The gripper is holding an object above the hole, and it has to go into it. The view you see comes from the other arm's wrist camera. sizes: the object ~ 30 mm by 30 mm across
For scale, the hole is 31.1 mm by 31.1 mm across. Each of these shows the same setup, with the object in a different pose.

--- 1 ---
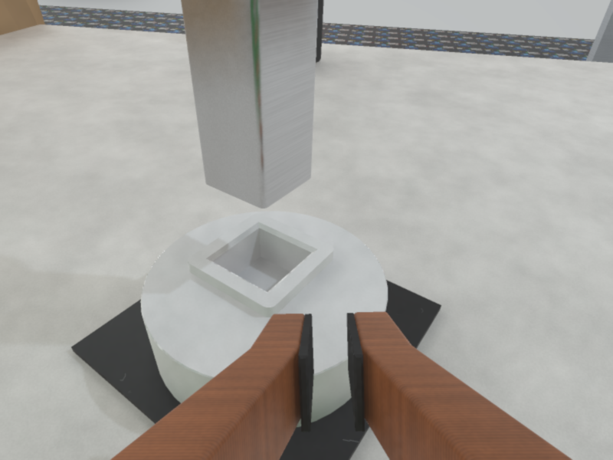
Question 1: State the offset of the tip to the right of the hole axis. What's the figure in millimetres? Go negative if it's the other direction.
0.0
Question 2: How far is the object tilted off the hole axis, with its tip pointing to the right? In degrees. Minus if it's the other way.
0.0
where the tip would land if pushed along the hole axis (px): x=262, y=253

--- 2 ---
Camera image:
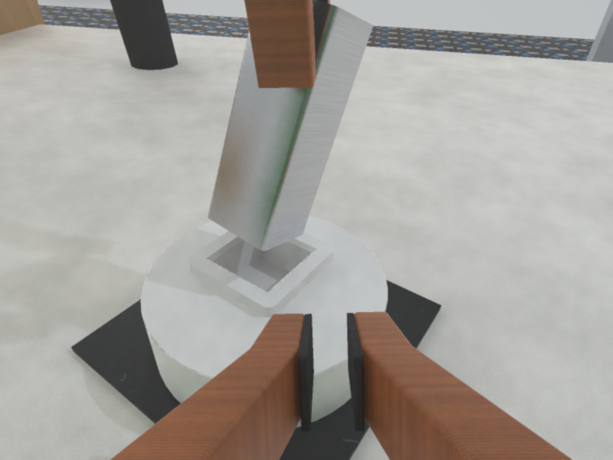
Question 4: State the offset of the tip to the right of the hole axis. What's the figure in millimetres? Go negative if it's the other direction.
-1.9
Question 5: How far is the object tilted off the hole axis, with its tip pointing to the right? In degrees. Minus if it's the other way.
-16.8
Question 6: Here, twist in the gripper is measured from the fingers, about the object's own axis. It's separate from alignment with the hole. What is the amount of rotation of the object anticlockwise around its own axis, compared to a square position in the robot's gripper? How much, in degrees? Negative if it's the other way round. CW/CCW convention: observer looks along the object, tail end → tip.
-29.5
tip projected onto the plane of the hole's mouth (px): x=258, y=255

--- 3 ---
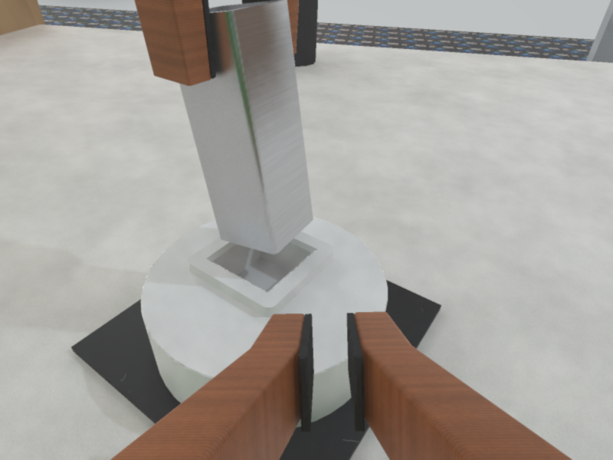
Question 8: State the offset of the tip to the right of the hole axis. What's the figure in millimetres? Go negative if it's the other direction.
2.5
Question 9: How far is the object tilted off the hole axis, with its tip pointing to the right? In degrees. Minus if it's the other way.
7.5
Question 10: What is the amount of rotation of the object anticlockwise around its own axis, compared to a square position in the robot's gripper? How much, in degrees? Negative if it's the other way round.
3.7
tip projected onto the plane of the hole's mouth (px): x=268, y=249

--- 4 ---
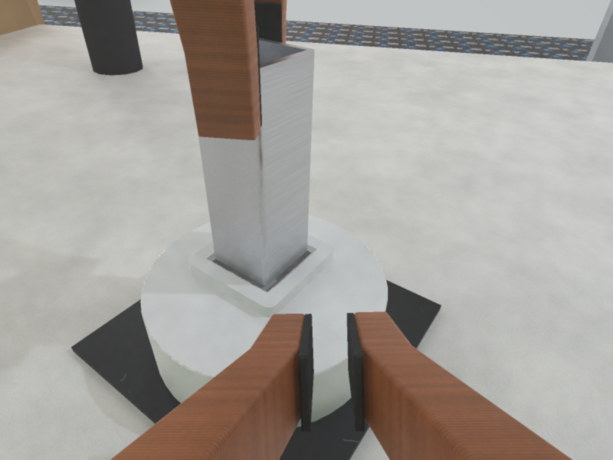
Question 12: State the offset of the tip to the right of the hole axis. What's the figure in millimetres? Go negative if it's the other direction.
-0.3
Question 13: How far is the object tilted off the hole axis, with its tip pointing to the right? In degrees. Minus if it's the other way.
0.1
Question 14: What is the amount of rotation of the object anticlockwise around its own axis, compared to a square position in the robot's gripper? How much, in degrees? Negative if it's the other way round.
-29.5
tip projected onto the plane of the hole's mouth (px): x=261, y=253

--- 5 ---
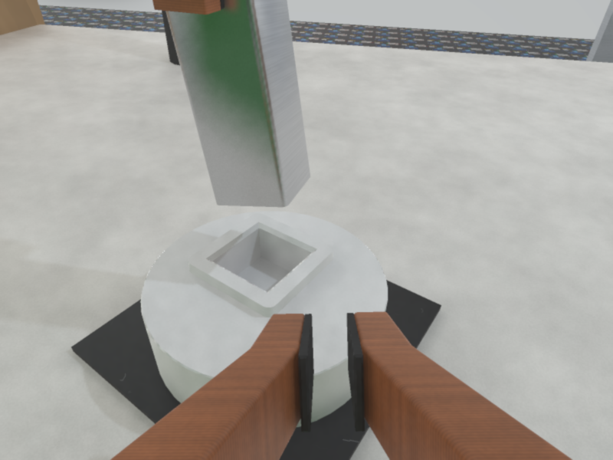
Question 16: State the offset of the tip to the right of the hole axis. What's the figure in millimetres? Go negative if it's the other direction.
2.2
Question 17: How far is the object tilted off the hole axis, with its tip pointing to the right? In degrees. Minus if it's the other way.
8.2
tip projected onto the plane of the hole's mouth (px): x=267, y=249

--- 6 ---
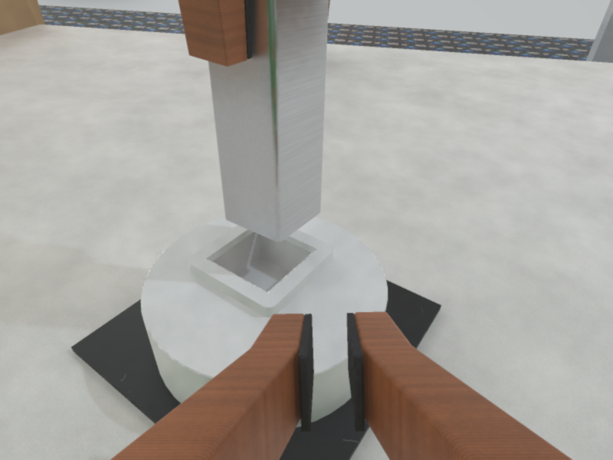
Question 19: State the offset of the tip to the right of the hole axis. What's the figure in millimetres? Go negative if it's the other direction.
5.3
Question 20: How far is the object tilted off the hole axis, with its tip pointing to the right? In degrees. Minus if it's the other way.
0.5
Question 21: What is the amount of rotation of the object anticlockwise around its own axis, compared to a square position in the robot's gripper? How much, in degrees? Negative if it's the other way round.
0.1
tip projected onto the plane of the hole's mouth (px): x=274, y=246

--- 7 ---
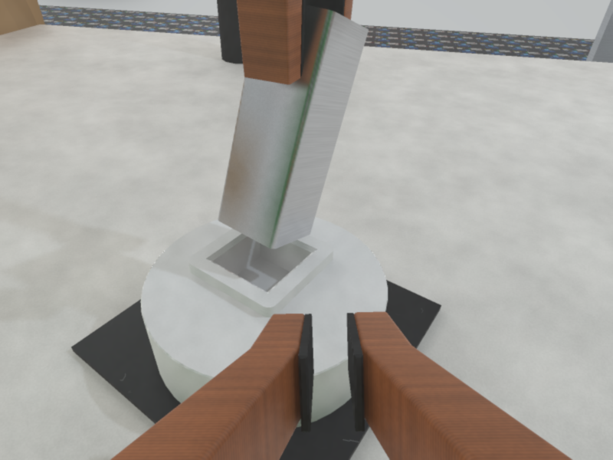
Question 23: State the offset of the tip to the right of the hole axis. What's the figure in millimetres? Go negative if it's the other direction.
1.7
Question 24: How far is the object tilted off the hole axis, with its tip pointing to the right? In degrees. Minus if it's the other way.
-14.4
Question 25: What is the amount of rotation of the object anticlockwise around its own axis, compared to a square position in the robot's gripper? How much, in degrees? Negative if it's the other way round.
-11.7
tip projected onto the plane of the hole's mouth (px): x=266, y=249

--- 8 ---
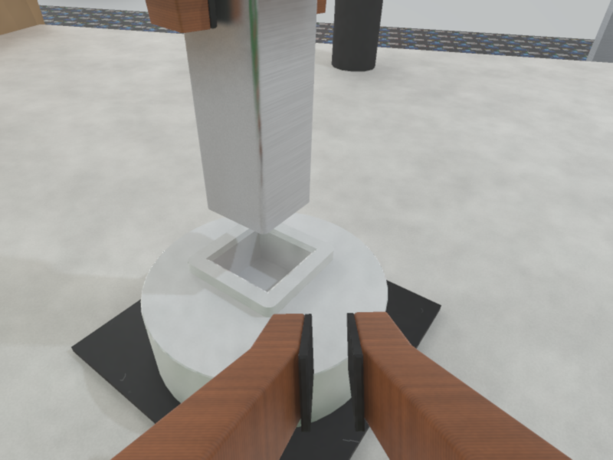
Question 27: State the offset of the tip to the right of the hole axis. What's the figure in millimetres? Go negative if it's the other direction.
-0.3
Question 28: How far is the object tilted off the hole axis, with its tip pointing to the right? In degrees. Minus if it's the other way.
0.0
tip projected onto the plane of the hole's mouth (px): x=262, y=254
